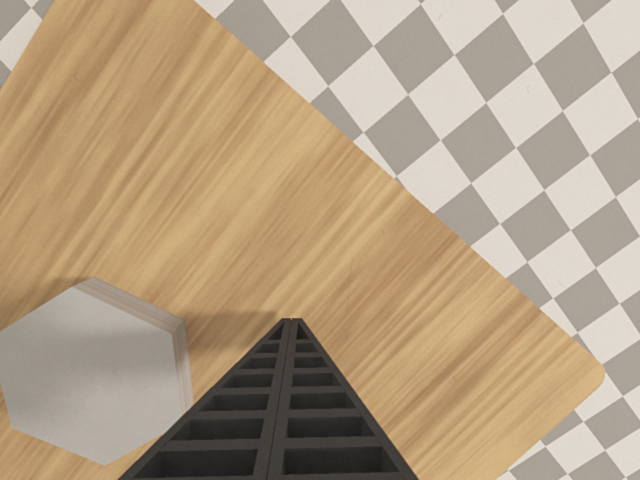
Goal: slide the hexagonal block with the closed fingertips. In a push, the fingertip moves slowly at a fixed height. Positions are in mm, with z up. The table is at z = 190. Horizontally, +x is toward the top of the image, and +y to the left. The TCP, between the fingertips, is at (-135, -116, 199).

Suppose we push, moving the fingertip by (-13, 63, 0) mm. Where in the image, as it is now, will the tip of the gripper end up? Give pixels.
(154, 363)

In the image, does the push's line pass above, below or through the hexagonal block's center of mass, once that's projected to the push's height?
Through it

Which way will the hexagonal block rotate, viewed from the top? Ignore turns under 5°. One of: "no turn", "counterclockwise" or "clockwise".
no turn
